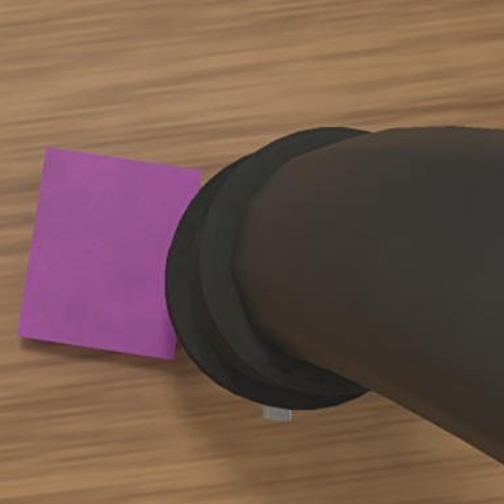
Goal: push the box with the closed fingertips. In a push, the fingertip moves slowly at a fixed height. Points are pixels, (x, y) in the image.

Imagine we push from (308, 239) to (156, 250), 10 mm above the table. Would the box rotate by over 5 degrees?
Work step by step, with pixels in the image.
In the image, it goes mostly left.
The center of mass is at (109, 255).
The push's line passes through the center of mass.
Pushing left, through the center of mass, slides it with almost no turn.
Answer: No
